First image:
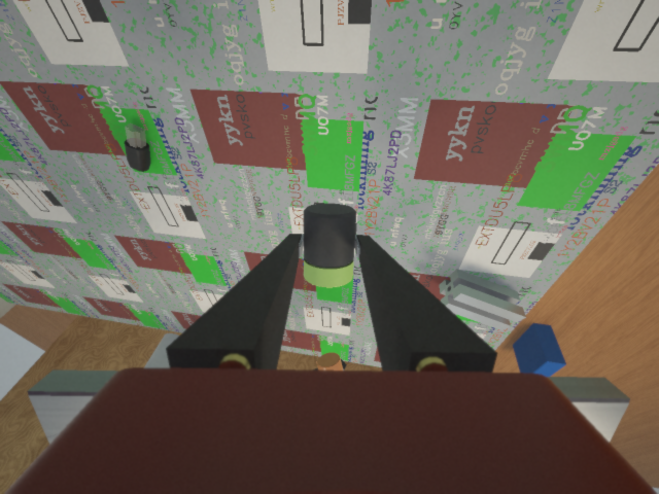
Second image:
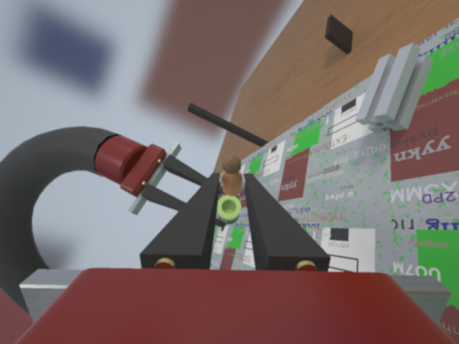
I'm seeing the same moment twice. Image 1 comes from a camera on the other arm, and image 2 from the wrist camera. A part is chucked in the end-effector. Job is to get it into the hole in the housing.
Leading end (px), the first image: x=328, y=359
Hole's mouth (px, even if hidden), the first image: x=328, y=275
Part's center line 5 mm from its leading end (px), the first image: x=329, y=365
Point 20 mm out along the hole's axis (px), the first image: x=327, y=306
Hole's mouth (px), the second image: x=228, y=206
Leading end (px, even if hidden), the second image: x=232, y=188
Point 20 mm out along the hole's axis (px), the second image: x=228, y=201
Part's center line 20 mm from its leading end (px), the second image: x=231, y=173
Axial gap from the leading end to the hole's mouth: 62.2 mm
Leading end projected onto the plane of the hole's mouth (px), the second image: x=231, y=206
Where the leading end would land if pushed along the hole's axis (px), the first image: x=330, y=273
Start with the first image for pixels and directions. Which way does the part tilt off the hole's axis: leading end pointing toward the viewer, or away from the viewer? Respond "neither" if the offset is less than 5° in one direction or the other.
Away
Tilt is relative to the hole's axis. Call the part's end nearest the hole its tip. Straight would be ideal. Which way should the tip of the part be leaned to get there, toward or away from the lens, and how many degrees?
Toward the lens, 9°
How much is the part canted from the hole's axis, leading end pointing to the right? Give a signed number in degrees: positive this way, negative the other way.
-14
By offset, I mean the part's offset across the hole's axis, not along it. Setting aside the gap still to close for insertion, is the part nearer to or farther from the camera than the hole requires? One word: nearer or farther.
farther
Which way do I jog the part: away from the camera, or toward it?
toward
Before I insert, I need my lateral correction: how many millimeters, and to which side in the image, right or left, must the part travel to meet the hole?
1.1 mm, left
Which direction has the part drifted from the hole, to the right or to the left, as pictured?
It has drifted to the right.
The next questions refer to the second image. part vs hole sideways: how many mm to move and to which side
2.8 mm, left
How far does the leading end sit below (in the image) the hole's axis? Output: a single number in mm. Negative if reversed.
+0.1
